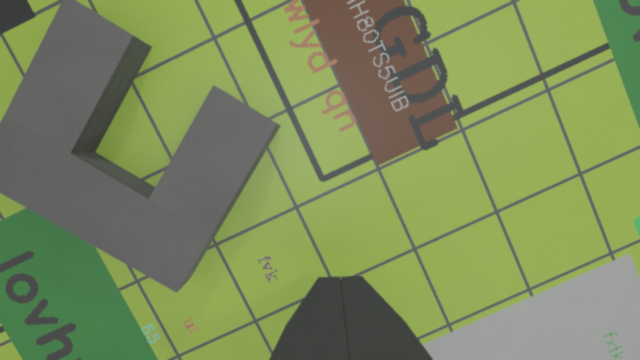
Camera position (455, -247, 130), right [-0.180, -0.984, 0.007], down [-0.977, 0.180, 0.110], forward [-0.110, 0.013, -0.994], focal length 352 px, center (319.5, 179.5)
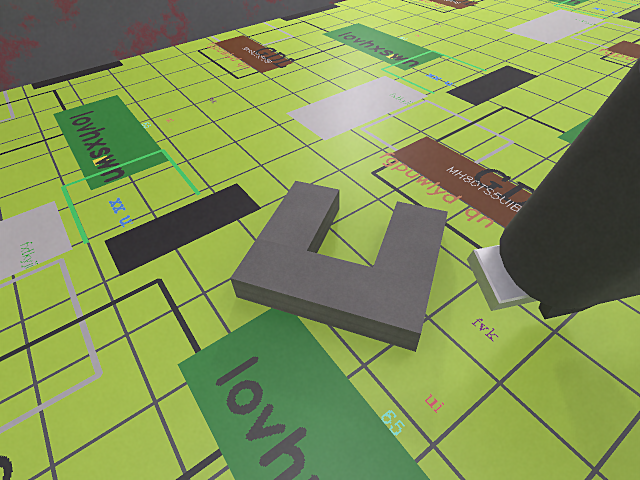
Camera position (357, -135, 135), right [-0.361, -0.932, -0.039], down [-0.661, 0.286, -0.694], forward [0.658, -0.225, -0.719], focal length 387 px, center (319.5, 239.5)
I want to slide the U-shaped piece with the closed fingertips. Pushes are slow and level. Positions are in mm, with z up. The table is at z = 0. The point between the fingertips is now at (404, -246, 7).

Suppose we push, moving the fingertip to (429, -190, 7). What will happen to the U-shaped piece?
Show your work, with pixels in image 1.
The push goes from (340, 280) to (174, 241).
In image 1, it goes mostly left.
The center of mass is at (128, 159).
The push's line passes below the center of mass.
Pushing left, below the center of mass, turns it clockwise.
Answer: It slides, and turns clockwise by about 15° (seen from above).
